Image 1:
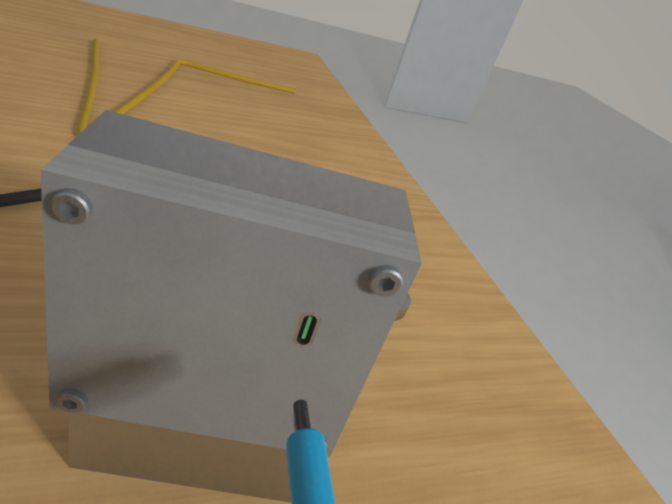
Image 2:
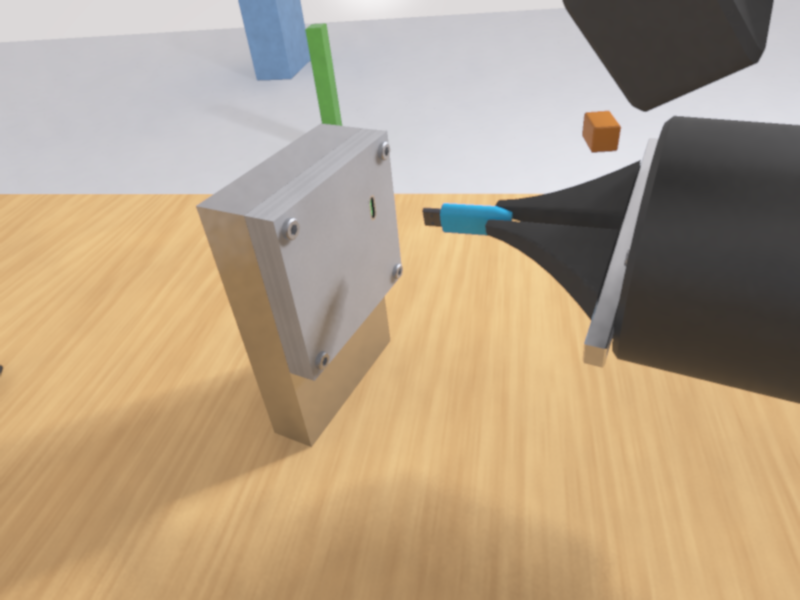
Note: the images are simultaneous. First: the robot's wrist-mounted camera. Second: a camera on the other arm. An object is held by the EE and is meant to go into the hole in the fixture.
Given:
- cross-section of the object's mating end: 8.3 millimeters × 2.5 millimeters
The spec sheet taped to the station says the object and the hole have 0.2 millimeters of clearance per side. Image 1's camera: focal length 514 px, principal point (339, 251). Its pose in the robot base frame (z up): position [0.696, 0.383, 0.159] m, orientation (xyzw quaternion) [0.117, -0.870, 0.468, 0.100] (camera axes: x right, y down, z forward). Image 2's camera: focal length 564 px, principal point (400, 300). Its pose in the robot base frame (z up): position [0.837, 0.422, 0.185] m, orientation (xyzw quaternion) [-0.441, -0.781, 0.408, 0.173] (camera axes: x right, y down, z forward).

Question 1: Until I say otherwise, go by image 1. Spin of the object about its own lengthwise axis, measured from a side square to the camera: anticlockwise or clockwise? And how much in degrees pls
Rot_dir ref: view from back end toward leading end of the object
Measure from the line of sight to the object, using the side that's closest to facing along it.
4° clockwise
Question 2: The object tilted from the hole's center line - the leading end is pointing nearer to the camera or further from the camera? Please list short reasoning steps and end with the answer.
Leading end at (300, 413)
10 mm back along its center line: (307, 465)
If it were straight, that would be at (296, 464)
The difference has a component of 1.3 px further from the camera
At about 3.63 px/mm, that's 1.3 / 3.63 = 0.4 mm
Its back end leans asin(0.4 / 10) = 2° that way, so its leading end points nearer to the camera
Answer: Nearer
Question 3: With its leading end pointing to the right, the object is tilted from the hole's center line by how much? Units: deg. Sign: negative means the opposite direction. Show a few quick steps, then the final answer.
Leading end at (300, 413)
10 mm back along its center line: (307, 465)
If it were straight, that would be at (296, 464)
The difference has a component of 10.9 px to the right
At about 6.16 px/mm, that's 10.9 / 6.16 = 1.8 mm
Its back end leans asin(1.8 / 10) = 10° that way, so its leading end points to the left
Answer: -10
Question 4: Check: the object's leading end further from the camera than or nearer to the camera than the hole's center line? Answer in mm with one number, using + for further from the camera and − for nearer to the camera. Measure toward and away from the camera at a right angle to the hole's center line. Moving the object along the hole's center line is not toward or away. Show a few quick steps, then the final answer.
Image 1: leading end at (300, 413), hole at (306, 330)
Image 2: leading end at (423, 216), hole at (372, 207)
Let g be the gap along the axis, d the offset away from image 1's camera, and s the offset to the right in image 1
s ≈ -0.1 mm
In image 1 it looks 14.6 mm out along the axis: 0.69 g + 0.73 d = 14.6
In image 2 it looks 0.0 mm across the axis (down is positive): 0.73 d - 0.69 s = 0.0
Solving: g = 21.3 mm, d = -0.1 mm
Answer: -0.1
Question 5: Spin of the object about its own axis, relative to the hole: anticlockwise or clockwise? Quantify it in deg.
14° anticlockwise
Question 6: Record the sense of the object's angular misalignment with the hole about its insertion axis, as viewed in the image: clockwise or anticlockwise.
anticlockwise
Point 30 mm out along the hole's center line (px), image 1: (297, 456)
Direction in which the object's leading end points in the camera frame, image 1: [-0.17, -0.60, 0.78]
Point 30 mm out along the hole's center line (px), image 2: (446, 220)
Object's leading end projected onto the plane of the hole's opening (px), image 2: (372, 207)
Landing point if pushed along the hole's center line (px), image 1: (306, 330)
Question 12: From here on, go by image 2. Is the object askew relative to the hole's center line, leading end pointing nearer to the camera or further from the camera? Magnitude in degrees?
9° nearer
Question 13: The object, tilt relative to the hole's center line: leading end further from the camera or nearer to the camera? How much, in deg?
9° nearer
